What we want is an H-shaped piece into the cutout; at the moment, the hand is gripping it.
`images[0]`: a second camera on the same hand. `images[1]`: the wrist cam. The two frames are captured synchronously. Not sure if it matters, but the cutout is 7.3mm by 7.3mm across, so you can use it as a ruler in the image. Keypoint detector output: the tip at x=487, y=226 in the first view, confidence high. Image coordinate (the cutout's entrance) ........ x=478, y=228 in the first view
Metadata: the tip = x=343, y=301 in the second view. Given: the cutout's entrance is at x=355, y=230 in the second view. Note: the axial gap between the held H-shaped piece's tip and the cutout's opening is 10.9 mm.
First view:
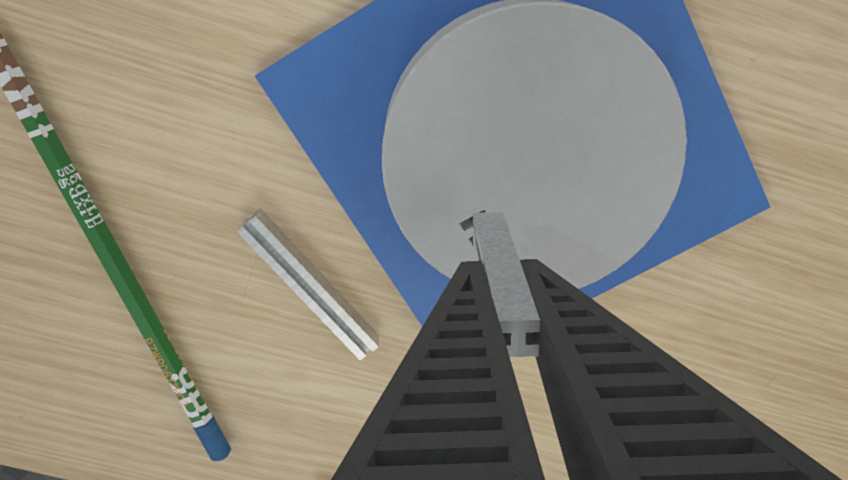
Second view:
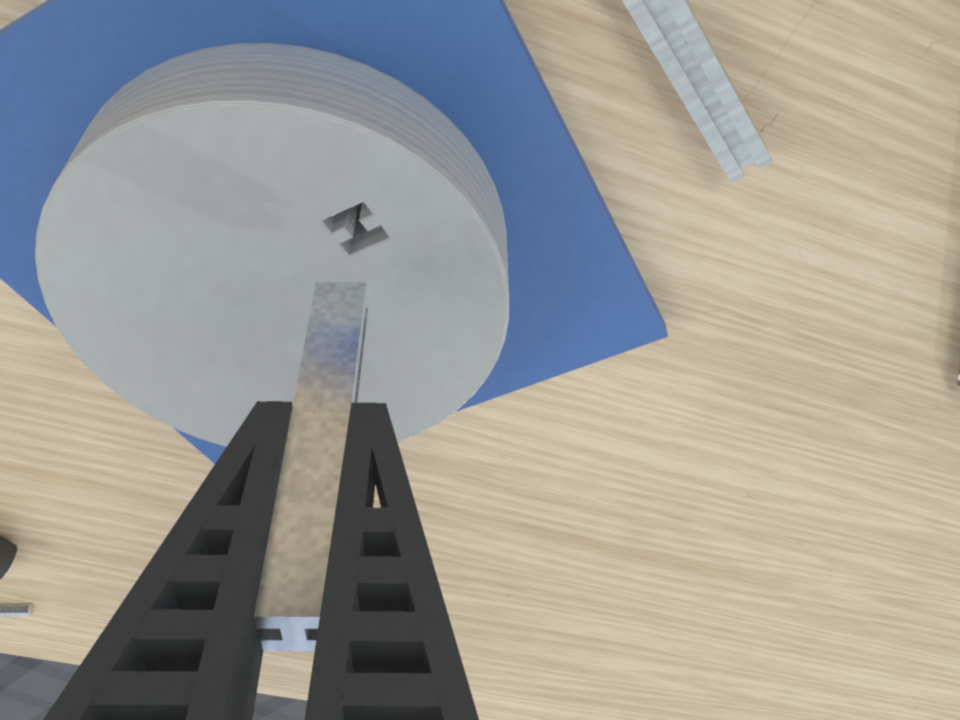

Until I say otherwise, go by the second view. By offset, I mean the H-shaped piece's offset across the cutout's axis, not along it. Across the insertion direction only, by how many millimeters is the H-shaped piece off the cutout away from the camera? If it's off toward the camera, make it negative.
+5 mm

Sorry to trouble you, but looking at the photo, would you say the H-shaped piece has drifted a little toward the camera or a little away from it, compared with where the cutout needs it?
away

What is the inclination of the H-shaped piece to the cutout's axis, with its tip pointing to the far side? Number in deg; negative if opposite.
0

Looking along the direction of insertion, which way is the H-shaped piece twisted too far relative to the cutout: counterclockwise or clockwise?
clockwise

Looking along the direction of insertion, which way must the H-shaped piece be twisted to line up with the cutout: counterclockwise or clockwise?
counterclockwise

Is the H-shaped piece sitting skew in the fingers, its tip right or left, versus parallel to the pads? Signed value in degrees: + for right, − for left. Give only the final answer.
0
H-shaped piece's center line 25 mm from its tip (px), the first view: x=499, y=270
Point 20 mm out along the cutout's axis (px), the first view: x=486, y=259
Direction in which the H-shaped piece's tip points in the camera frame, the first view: [-0.01, -0.38, 0.92]
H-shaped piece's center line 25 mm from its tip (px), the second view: x=323, y=432
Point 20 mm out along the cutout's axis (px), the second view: x=342, y=319
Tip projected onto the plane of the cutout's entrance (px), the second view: x=350, y=254
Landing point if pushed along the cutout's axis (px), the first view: x=483, y=211

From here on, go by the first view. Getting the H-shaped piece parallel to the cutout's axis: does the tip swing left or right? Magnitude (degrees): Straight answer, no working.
0°
